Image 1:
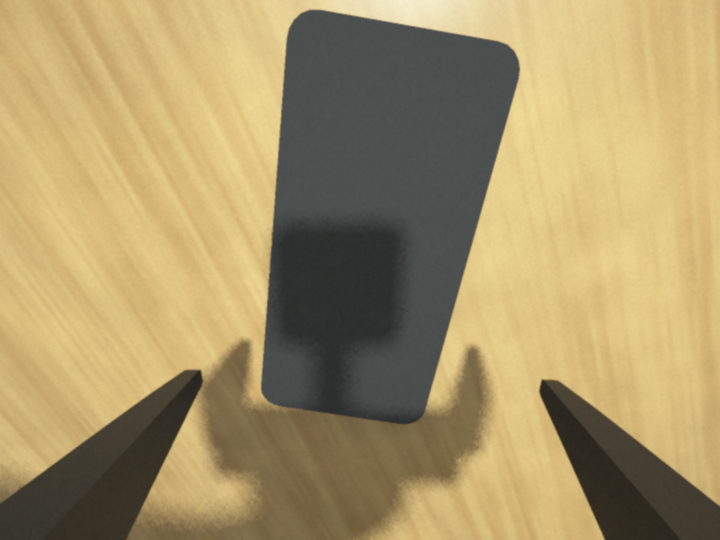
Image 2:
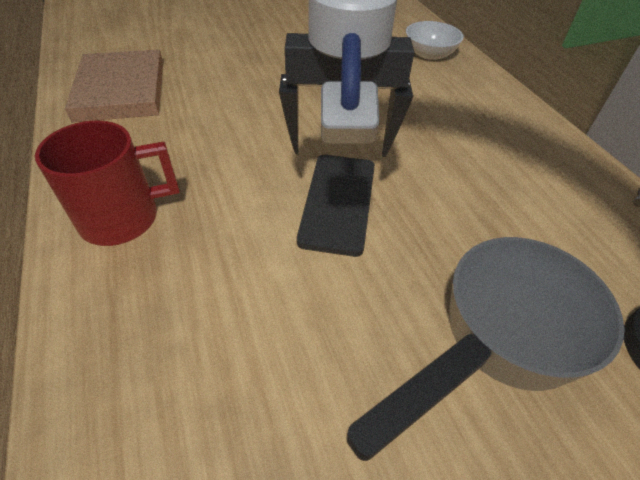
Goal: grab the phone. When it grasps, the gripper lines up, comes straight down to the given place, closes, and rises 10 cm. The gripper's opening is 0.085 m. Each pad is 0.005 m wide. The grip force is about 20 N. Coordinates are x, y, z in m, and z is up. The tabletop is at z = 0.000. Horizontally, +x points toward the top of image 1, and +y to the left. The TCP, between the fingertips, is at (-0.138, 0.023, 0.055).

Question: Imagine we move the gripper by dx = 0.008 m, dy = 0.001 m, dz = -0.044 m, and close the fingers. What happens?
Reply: The fingers miss it, and close on air.
